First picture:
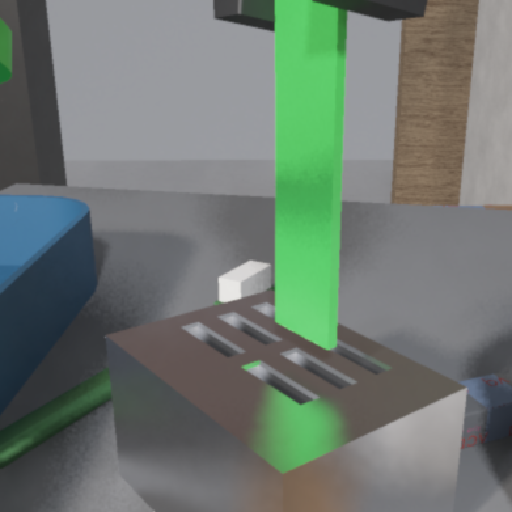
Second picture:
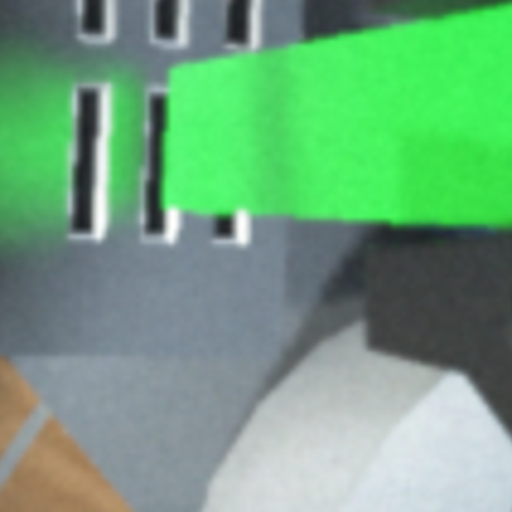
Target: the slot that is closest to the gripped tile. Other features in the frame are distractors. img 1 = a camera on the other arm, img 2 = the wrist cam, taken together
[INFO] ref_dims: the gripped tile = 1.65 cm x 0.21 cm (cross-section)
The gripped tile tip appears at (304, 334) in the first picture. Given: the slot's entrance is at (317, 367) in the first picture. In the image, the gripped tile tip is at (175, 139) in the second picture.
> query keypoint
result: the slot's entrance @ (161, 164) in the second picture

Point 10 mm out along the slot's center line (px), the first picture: (318, 322)
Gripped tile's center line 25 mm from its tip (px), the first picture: (306, 213)
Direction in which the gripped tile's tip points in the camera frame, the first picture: [-0.02, 0.92, 0.39]
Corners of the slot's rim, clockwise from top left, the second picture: (152, 91), (177, 92), (169, 236), (145, 236)
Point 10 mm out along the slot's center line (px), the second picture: (193, 163)
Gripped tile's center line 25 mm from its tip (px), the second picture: (267, 133)
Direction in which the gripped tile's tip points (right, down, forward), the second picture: [-0.22, -0.12, 0.97]
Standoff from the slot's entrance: 7 mm
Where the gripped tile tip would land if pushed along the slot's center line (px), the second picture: (154, 141)
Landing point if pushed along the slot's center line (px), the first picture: (304, 363)

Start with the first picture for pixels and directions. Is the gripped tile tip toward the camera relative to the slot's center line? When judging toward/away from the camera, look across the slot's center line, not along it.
No

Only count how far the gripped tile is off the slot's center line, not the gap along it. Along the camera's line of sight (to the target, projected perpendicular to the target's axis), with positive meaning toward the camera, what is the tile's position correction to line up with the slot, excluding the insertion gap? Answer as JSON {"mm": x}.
{"mm": 2}

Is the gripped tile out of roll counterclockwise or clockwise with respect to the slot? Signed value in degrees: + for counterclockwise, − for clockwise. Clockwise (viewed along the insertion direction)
0

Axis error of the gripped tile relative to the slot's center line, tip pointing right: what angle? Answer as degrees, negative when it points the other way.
0

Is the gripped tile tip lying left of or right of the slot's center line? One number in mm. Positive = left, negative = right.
+3

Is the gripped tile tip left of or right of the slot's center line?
Left
